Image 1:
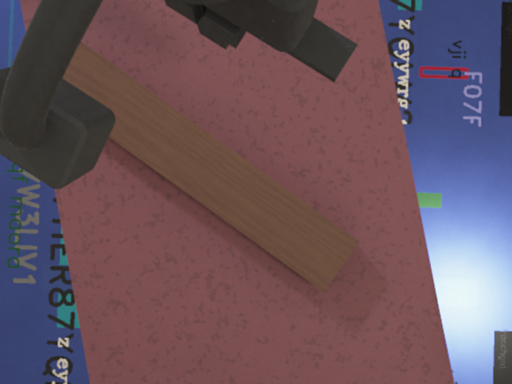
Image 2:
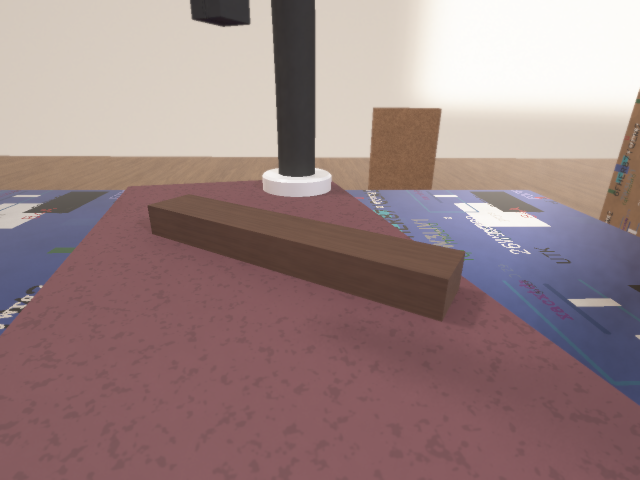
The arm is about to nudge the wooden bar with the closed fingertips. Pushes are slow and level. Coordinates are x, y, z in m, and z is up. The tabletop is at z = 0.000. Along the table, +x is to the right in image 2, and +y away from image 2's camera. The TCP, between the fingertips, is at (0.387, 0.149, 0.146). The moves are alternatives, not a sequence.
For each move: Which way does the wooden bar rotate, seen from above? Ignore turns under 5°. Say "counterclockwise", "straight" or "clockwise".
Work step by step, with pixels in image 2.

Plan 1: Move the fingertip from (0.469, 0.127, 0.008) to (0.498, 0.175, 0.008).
Center of mass: (282, 241)
Path: (388, 315) to (419, 275)
Looking along the push, its line passes 0.102 m right of the center of mass.
Pushing on the right turns it counterclockwise.
Answer: counterclockwise

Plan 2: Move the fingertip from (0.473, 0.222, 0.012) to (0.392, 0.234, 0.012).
Center of mass: (282, 241)
Path: (372, 241) to (269, 235)
Looking along the push, its line passes 0.015 m right of the center of mass.
The fingertip meets that side 68° from head-on, so it slides along it, and the force ends up near the center of mass.
Answer: straight

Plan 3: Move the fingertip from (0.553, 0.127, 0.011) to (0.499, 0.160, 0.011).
Center of mass: (282, 241)
Path: (545, 312) to (428, 282)
The line of the push goes through the center of mass.
That leaves almost no lever to turn it.
Answer: straight
